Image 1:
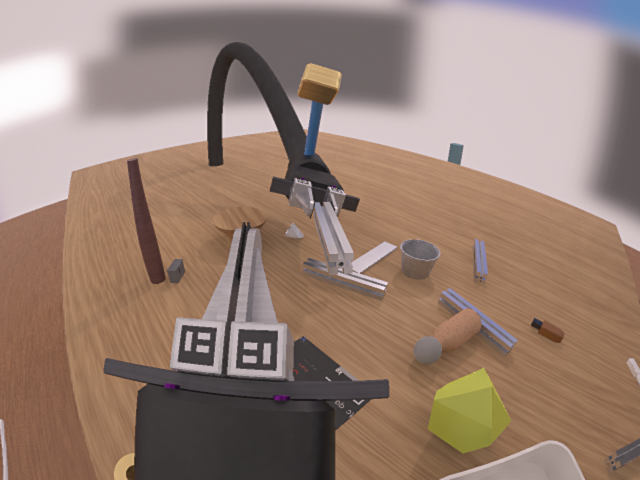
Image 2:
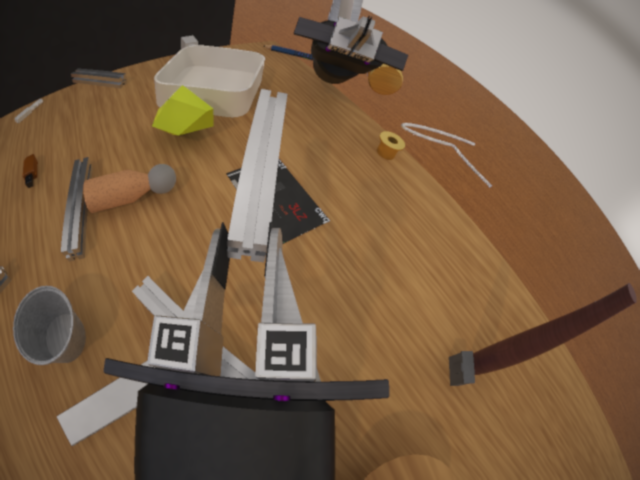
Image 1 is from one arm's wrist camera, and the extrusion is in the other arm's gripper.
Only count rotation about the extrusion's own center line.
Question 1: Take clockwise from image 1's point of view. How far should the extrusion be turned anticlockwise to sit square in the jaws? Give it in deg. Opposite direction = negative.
-16
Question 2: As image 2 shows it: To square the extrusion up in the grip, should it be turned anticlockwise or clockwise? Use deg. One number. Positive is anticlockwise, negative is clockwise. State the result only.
+16
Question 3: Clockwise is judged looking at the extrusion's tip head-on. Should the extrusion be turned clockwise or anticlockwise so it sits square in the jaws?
clockwise
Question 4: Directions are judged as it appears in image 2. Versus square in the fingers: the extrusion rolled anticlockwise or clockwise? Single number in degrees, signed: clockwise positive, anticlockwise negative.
+16
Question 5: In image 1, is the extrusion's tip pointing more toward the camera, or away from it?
toward
